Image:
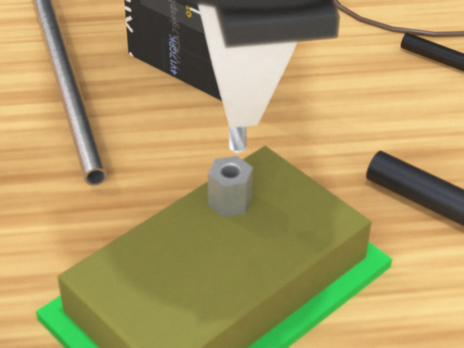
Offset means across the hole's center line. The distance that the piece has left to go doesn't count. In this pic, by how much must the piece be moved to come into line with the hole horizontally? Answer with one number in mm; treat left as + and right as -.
+2.0 mm
